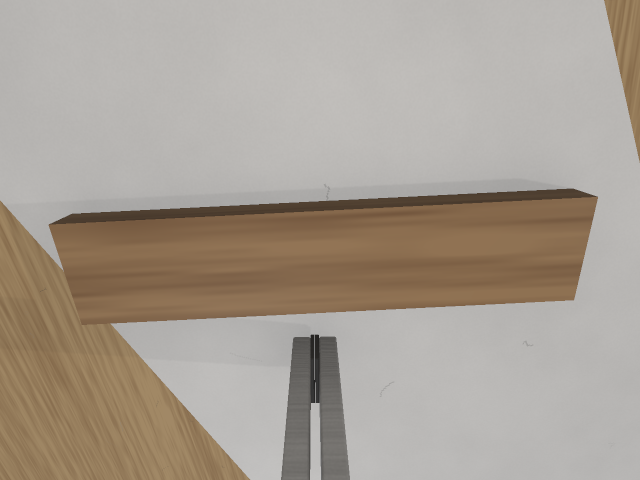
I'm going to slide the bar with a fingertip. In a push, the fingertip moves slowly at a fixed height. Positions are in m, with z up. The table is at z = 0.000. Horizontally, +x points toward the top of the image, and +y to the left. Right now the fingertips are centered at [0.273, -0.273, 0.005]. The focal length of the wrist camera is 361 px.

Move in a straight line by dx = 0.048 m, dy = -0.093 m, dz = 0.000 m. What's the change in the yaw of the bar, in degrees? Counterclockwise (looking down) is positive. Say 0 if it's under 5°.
13

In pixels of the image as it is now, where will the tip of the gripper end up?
[568, 246]

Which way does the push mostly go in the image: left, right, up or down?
right
